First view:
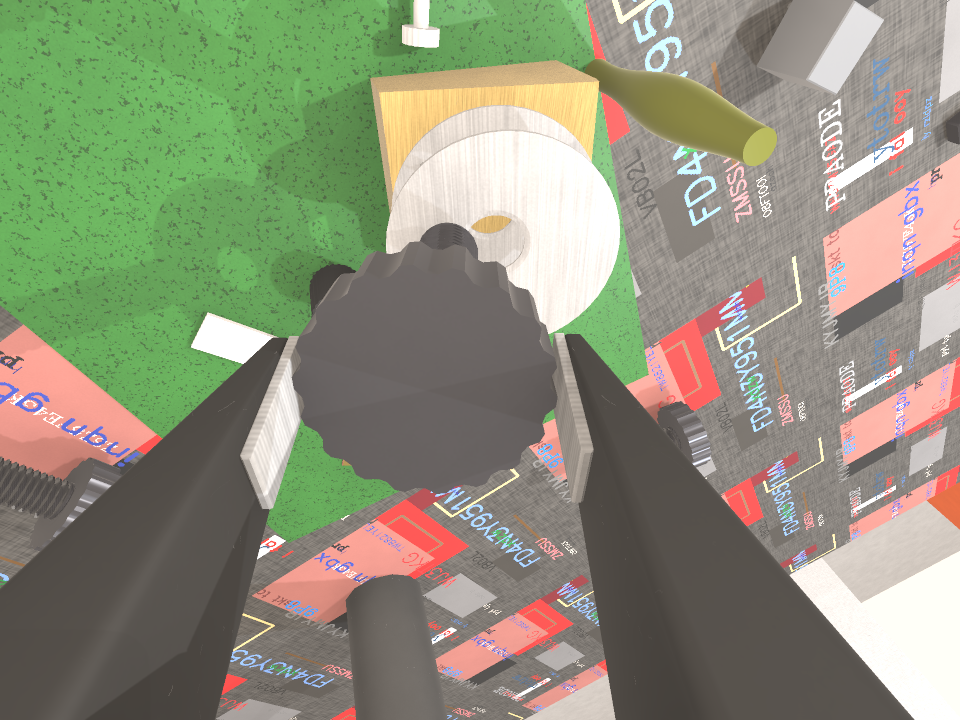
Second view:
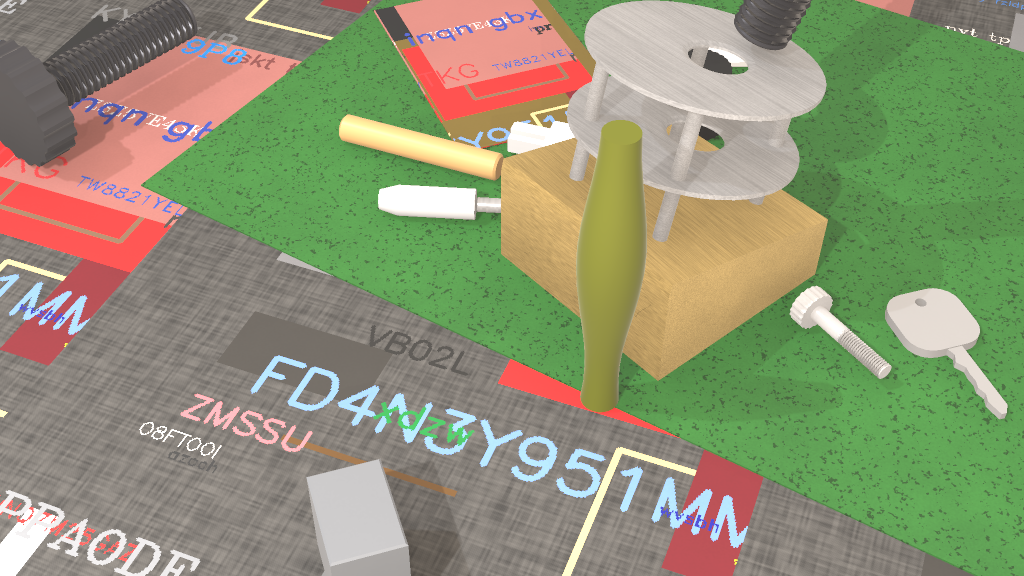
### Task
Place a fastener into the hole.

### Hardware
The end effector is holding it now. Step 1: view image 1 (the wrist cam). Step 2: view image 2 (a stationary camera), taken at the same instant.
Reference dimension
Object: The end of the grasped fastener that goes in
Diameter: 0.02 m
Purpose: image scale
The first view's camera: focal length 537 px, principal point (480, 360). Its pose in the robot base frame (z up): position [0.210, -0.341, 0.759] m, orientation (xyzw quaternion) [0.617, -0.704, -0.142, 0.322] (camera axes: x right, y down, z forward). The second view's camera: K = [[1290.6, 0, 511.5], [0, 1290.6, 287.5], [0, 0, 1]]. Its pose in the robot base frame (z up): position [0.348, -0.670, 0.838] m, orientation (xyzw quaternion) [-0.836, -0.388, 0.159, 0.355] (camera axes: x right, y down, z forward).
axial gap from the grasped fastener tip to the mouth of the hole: 0.66 cm
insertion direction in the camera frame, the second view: [-0.17, 0.80, 0.58]
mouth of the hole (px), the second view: (719, 57)
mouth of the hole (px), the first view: (494, 244)
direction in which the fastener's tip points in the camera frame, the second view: [-0.33, 0.69, 0.64]
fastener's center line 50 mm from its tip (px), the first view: (438, 311)
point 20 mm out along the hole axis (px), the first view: (500, 274)
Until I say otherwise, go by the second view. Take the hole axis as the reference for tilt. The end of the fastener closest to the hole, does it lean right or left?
It leans left.
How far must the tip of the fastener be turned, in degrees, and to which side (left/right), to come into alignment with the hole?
11 degrees, right
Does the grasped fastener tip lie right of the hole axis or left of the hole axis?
right
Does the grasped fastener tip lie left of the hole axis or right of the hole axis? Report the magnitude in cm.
right, 1.03 cm
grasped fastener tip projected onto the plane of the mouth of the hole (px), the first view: (447, 242)
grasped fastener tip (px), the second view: (759, 33)
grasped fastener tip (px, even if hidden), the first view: (447, 251)
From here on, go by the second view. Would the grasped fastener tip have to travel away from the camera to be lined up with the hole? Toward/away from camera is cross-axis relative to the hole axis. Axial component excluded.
no
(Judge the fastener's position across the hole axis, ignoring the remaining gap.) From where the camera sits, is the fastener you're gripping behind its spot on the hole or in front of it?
Behind
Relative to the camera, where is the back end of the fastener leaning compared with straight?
Toward the camera
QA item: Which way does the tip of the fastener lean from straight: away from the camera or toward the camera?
The tip leans 4° away from the camera.
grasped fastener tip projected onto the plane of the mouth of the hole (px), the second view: (754, 51)
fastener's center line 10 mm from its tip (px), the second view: (773, 7)
